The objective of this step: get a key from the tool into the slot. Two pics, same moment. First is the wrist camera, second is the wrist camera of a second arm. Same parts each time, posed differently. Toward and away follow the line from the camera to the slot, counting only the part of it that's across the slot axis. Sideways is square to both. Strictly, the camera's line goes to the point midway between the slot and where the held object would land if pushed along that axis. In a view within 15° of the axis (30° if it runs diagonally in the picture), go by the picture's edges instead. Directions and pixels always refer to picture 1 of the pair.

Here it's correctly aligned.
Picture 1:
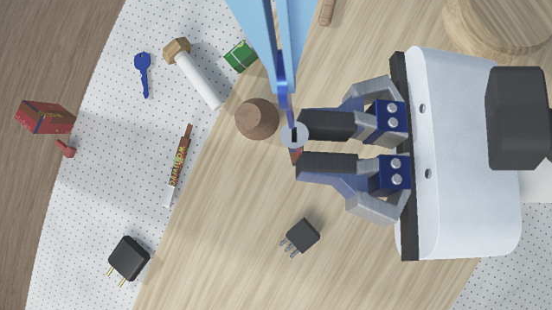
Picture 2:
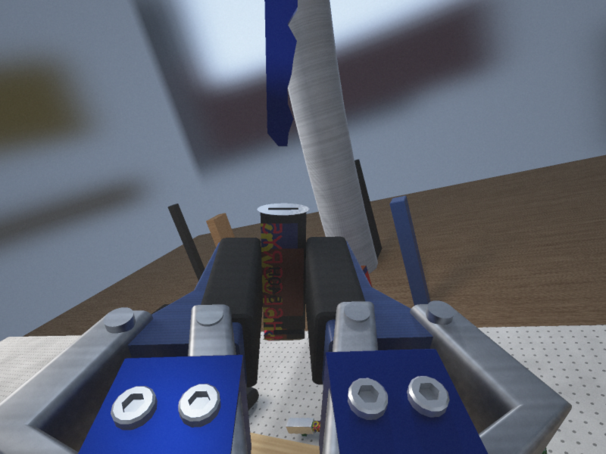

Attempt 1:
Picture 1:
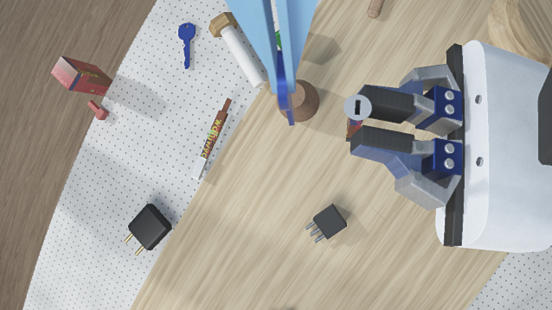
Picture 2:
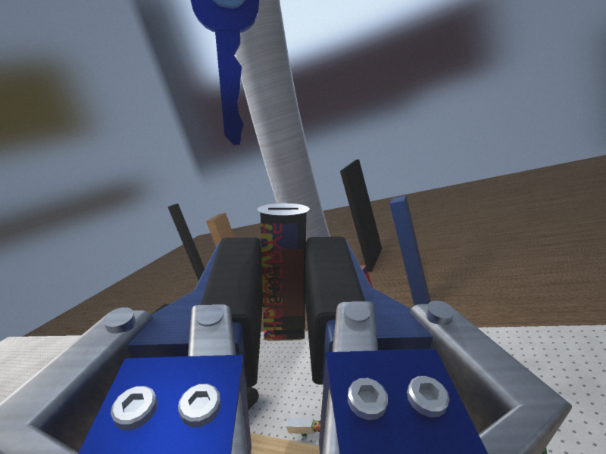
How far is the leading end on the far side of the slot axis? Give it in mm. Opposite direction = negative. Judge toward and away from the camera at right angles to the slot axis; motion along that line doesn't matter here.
-13.2

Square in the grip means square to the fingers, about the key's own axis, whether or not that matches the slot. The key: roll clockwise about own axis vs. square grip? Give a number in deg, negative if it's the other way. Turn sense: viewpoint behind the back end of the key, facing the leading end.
0

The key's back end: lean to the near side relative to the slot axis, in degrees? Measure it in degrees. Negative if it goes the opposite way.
2

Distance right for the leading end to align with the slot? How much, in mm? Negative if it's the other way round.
28.9

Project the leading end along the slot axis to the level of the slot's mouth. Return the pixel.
(294, 131)

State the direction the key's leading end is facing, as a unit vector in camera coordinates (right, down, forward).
[0.04, 0.15, 0.99]

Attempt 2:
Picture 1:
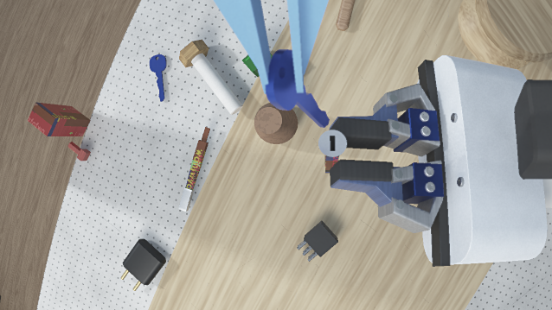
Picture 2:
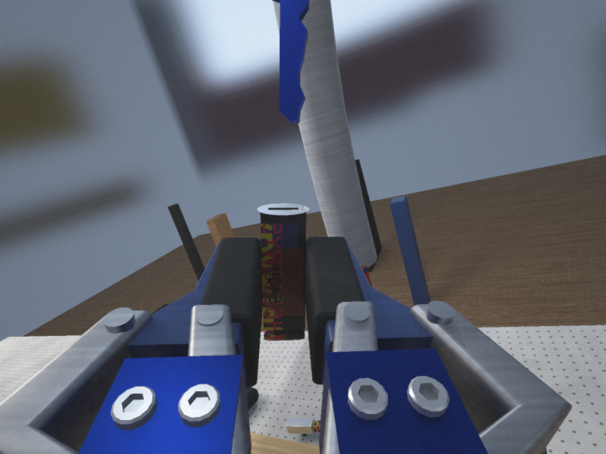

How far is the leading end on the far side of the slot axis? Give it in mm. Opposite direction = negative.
2.6

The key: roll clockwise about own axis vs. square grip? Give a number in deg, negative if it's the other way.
16

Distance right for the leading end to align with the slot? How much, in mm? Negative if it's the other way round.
3.2

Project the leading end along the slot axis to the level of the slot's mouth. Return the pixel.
(326, 137)

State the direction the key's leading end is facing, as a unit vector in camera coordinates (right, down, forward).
[0.37, 0.18, 0.91]

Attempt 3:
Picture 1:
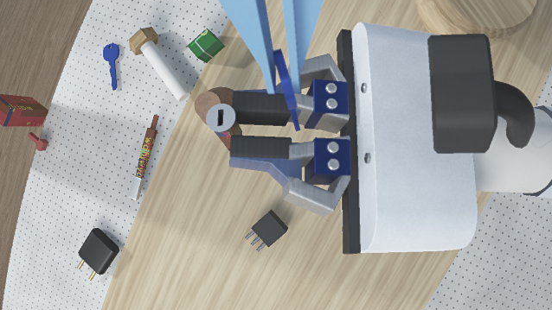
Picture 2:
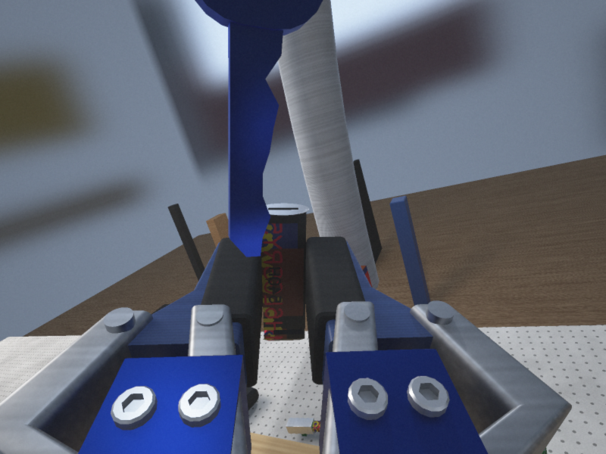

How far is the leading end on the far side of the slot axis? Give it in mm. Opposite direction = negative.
-17.4

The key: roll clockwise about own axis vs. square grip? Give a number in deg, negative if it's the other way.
-15

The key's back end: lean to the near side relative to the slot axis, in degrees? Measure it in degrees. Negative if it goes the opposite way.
-3

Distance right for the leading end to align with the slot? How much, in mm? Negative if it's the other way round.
-28.9

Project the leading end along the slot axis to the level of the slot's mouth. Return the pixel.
(296, 126)

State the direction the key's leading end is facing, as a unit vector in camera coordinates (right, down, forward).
[0.08, 0.22, 0.97]

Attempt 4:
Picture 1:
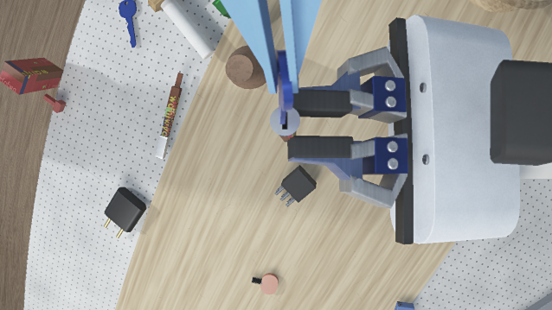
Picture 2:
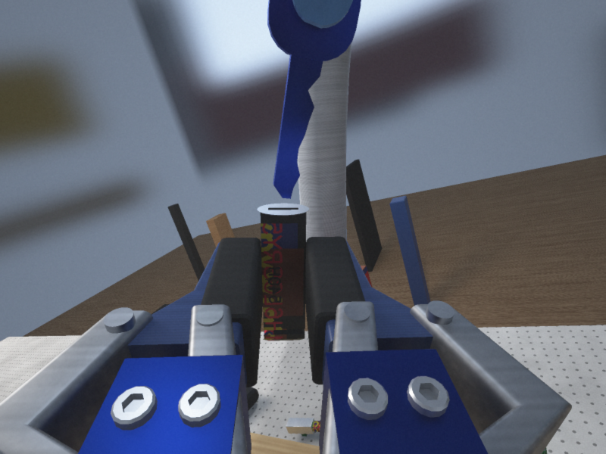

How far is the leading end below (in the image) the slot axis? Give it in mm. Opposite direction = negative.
-0.7

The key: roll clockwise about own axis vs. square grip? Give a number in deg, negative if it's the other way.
-8

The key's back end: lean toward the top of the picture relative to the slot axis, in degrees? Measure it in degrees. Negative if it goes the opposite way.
9

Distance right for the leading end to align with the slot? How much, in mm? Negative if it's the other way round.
1.4

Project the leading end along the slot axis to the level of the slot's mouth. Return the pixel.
(281, 119)

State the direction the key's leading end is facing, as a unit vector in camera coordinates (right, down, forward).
[-0.07, 0.13, 0.99]

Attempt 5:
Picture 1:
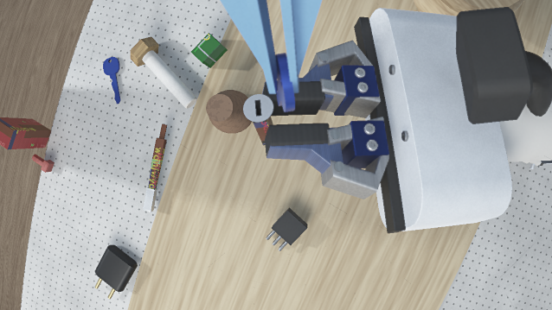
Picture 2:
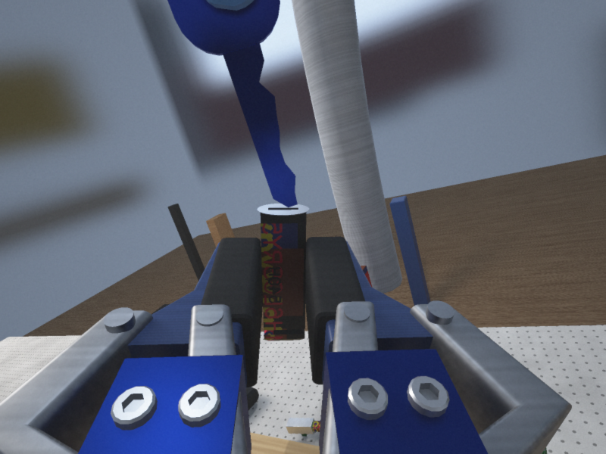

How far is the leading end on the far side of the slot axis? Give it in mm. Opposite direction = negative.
0.2

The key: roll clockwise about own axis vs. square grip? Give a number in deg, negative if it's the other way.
-9

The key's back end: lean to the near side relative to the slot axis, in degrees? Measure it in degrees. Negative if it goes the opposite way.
18

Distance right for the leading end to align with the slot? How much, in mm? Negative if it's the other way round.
-10.0

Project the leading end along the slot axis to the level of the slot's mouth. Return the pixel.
(280, 101)

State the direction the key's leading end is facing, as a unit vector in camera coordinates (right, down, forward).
[-0.10, -0.11, 0.99]
